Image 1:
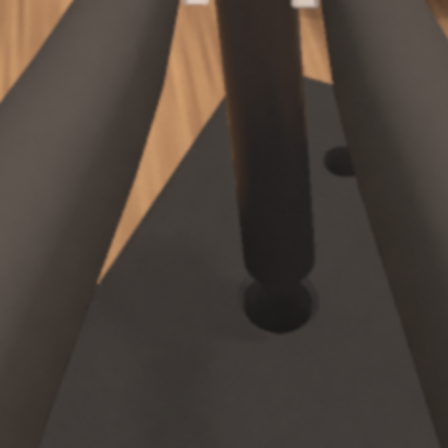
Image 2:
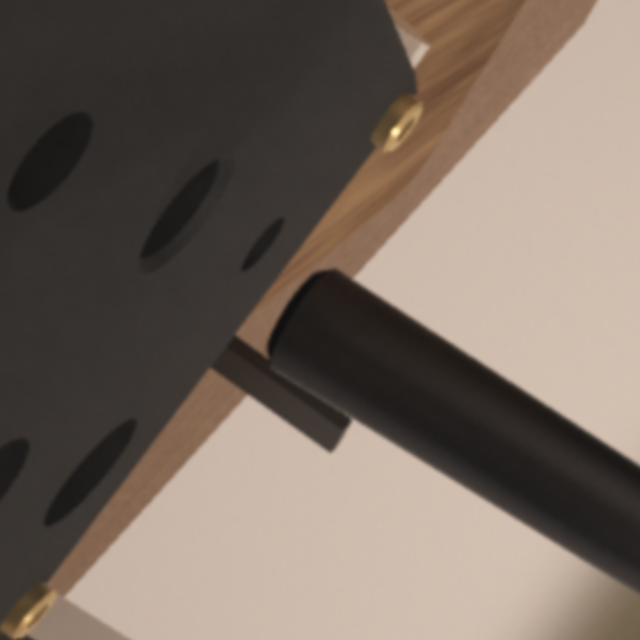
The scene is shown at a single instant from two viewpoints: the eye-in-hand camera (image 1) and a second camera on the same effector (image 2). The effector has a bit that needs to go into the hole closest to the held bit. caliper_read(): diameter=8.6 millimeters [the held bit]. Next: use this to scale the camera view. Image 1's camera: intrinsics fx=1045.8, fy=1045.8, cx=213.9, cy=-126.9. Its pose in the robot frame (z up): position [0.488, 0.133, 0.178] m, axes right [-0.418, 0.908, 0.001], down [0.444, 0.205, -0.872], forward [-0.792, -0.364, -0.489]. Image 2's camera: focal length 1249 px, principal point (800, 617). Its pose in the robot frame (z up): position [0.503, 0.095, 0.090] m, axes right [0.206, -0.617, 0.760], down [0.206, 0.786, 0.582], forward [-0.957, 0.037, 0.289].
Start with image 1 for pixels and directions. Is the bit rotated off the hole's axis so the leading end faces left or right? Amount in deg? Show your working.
Leading end at (279, 262)
30 mm back along its center line: (262, 67)
If it were straight, that would be at (288, 67)
The difference has a component of 26.2 px left
At about 9.41 px/mm, that's 26.2 / 9.41 = 2.8 mm
Its rear end leans asin(2.8 / 30) = 5° that way, so its leading end points right
Answer: Right, 5°
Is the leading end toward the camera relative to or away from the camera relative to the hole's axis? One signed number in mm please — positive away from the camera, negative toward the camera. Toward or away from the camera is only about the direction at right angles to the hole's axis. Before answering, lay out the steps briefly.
Image 1: leading end at (279, 262), hole at (277, 299)
Image 2: leading end at (293, 312), hole at (187, 214)
Let g be the gap along the axis, d the offset away from image 1's camera, and s the offset to the right in image 1
s ≈ 0.0 mm
In image 1 it looks 4.1 mm out along the axis: 0.62 g + 0.78 d = 4.1
In image 2 it looks 8.9 mm out along the axis: 0.97 g + 0.21 d + 0.09 s = 8.9
Solving: g = 9.7 mm, d = -2.5 mm
Answer: -2.5
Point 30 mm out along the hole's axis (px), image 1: (286, 120)
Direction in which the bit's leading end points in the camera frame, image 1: [0.09, 0.87, 0.48]
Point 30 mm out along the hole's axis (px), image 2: (533, 473)
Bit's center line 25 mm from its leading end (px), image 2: (592, 500)
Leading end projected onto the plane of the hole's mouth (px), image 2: (171, 221)
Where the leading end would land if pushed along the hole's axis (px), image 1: (277, 315)
